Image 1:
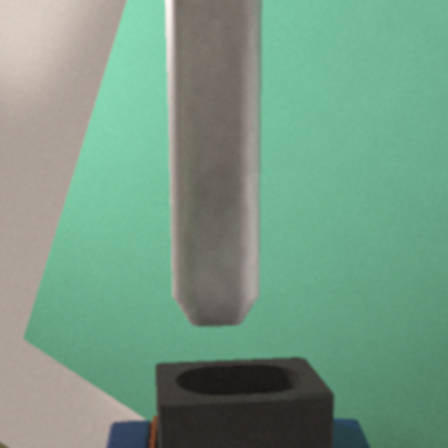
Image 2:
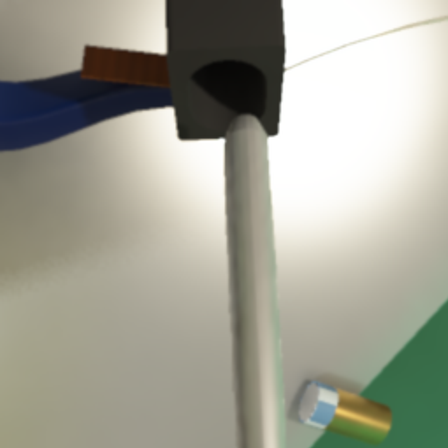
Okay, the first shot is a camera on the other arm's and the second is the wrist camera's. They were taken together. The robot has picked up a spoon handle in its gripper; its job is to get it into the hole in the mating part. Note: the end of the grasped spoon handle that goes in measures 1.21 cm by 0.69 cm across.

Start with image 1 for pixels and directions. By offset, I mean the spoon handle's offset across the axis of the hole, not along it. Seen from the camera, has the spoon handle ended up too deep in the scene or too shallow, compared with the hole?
Too deep

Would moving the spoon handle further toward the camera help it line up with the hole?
Yes
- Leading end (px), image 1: x=216, y=322
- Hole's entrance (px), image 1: x=238, y=378
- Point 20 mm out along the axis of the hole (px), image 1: x=239, y=236
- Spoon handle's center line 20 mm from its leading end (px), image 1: x=215, y=177
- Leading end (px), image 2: x=244, y=129
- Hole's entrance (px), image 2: x=227, y=97
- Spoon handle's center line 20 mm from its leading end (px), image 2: x=250, y=249
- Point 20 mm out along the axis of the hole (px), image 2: x=233, y=212
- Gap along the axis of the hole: 7.6 mm
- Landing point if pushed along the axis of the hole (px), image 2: x=242, y=85
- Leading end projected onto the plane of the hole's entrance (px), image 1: x=216, y=374

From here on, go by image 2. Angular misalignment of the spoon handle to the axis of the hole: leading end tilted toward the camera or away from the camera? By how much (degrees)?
0°
